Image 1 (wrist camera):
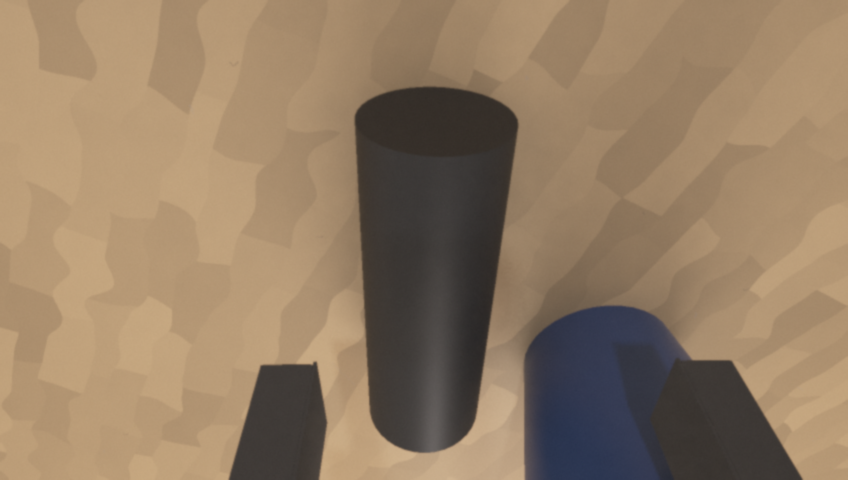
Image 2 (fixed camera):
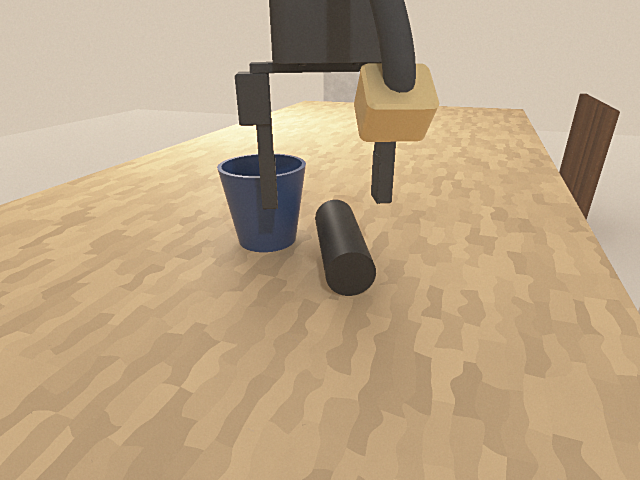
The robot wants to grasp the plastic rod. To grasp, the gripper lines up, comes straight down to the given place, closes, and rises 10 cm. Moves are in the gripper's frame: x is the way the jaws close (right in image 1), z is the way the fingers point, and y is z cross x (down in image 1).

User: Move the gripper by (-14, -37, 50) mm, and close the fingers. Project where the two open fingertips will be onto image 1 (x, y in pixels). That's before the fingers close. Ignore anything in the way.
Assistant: (278, 139) and (575, 138)

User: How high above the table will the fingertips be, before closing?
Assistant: 7 mm

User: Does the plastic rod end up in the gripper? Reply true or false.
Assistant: true
